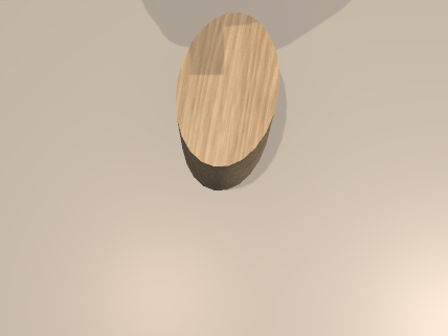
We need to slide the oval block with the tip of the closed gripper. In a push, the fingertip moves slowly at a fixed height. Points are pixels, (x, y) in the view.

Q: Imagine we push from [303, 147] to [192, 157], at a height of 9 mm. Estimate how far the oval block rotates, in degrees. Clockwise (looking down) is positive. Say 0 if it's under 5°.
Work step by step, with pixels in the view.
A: In the view, it goes mostly left.
The center of mass is at [227, 104]. Projected to the push's height, it's at [226, 113].
The push's line passes below the center of mass.
Pushing left, below the center of mass, turns it clockwise.
Answer: 53
